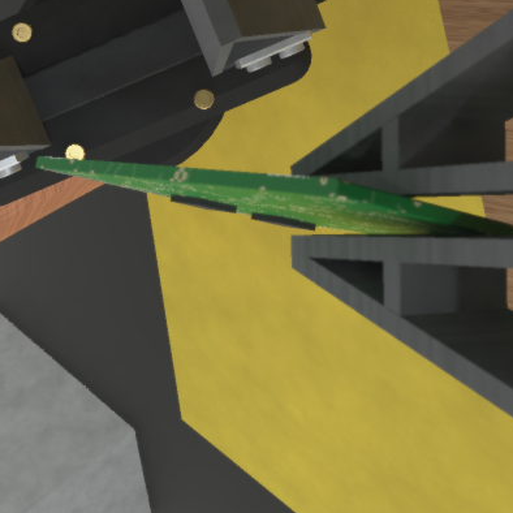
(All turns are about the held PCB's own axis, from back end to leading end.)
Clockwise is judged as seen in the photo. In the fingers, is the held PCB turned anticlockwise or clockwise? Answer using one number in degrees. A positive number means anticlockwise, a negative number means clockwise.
-11
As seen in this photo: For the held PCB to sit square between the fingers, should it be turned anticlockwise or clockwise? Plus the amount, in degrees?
Anticlockwise, 11 degrees
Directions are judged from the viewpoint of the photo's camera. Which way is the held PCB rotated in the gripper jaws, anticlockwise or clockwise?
Clockwise
